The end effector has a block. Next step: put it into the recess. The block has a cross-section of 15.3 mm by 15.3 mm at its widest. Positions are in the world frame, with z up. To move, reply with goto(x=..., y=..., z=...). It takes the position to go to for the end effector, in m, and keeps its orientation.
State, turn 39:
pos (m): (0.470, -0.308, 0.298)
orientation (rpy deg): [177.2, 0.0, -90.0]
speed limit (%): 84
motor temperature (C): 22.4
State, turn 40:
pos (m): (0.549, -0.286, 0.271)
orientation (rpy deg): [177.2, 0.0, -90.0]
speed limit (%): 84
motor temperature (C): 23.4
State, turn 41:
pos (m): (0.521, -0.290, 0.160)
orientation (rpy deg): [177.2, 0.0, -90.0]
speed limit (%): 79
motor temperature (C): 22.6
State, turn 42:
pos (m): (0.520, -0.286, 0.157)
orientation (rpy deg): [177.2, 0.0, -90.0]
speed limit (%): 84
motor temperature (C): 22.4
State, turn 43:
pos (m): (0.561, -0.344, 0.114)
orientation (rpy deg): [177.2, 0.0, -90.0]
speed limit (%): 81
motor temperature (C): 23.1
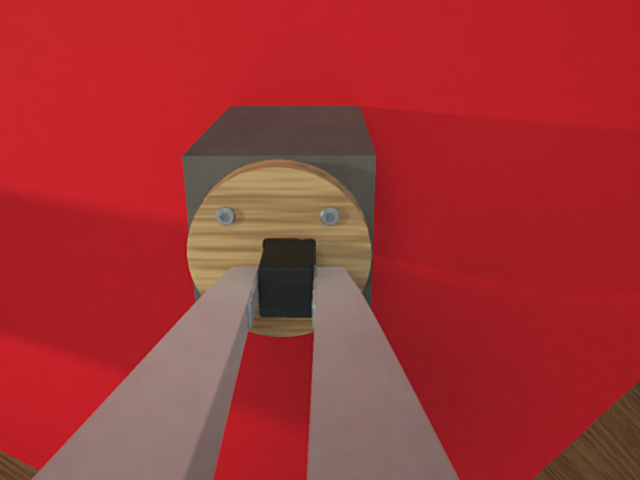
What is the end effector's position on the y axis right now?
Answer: -0.344 m
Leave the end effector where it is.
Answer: goto(x=0.561, y=-0.344, z=0.114)
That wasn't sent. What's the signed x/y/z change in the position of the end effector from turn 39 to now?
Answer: (0.091, -0.036, -0.184)
